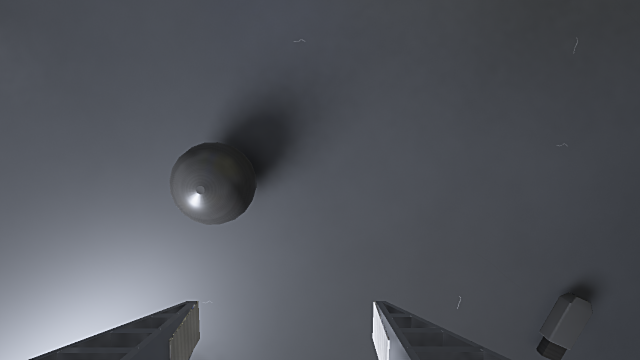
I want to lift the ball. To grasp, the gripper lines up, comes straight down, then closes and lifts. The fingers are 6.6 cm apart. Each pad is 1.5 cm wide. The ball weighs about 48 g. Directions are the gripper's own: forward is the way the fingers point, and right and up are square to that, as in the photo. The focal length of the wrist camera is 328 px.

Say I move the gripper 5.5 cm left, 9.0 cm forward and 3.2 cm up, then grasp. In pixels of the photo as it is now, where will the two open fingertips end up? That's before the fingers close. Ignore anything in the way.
(159, 193) and (263, 194)

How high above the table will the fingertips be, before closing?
3.2 cm

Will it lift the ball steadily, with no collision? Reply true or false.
true

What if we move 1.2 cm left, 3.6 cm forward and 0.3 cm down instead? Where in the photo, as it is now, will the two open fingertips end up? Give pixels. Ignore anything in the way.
(200, 283) and (335, 283)

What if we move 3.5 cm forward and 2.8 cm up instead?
(222, 222) and (361, 223)

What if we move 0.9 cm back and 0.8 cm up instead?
(188, 311) and (376, 311)
